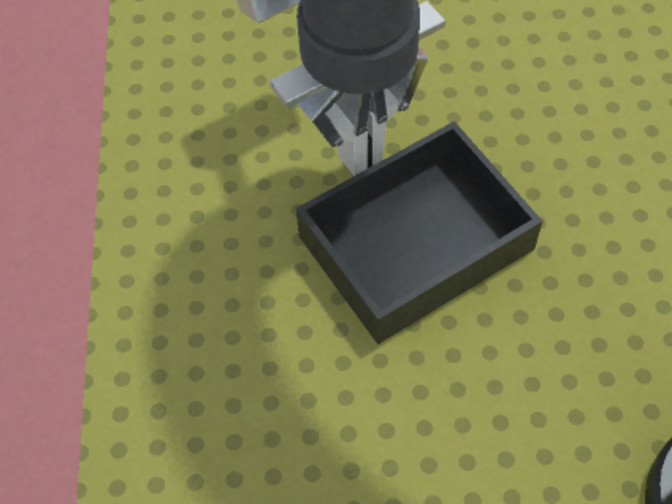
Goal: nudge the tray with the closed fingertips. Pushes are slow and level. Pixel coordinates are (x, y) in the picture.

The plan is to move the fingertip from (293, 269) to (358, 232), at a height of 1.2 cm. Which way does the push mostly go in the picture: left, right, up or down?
right

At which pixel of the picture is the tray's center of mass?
(416, 233)

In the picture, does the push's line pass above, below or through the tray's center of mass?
Above it

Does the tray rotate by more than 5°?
Yes.
